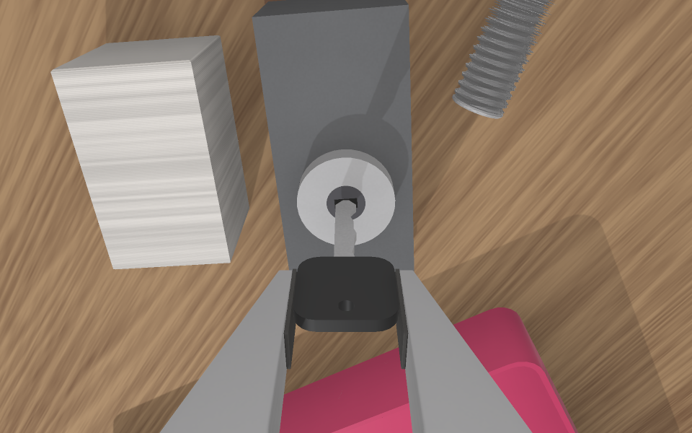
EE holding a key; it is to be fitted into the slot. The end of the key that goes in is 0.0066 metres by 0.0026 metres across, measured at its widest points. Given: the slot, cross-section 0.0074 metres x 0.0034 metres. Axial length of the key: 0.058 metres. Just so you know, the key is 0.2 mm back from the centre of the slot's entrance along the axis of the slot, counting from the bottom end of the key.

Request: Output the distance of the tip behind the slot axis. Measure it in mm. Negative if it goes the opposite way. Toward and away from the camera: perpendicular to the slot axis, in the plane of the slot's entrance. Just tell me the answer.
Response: 0
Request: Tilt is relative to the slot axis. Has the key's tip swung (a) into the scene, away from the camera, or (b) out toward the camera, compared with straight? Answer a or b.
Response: b
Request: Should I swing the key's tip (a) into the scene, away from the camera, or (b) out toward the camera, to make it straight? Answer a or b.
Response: a
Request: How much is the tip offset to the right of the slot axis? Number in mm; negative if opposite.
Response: 0
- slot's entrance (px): (346, 203)
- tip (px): (346, 203)
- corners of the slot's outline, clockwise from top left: (334, 199), (357, 198), (357, 207), (335, 209)
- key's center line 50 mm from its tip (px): (346, 304)
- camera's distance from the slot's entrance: 17.7 cm
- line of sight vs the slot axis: 27°
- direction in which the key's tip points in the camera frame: [0.00, -0.51, 0.86]
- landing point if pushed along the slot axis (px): (346, 203)
